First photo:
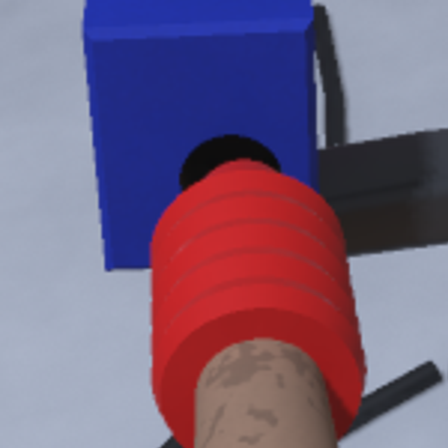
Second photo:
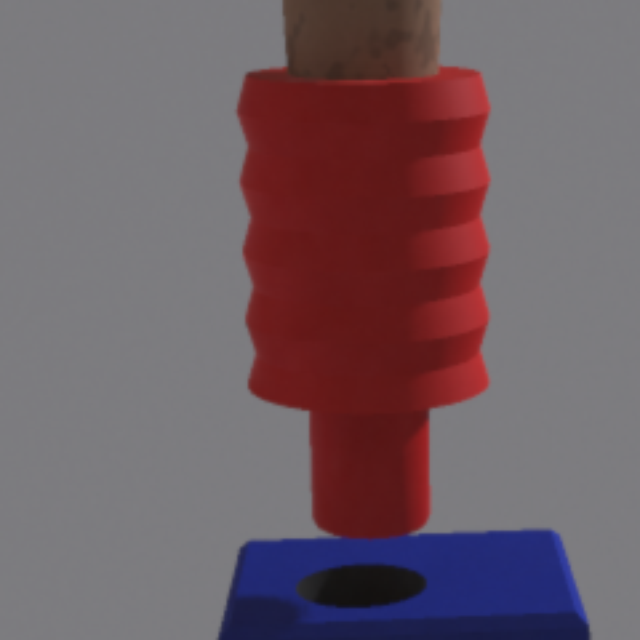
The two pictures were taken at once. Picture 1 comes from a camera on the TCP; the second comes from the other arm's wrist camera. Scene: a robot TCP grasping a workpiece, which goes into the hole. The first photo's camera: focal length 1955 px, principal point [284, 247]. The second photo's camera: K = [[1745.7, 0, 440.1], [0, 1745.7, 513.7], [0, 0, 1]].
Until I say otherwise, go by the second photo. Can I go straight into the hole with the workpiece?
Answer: No. Move the workpiece 1.0 mm left and 1.2 mm farther from the camera. Then push it straight in.
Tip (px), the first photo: [242, 199]
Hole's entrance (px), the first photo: [231, 180]
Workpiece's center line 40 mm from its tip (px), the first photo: [263, 427]
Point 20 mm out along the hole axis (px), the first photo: [233, 283]
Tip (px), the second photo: [371, 520]
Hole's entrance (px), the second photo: [361, 585]
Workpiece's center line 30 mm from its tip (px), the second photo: [364, 141]
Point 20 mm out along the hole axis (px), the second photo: [350, 345]
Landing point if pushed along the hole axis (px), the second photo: [374, 589]
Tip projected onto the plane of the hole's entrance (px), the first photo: [241, 170]

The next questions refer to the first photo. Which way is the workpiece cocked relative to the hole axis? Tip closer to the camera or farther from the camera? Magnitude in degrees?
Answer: Farther, 1.5°

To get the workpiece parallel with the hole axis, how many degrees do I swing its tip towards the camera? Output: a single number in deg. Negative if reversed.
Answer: +1.5
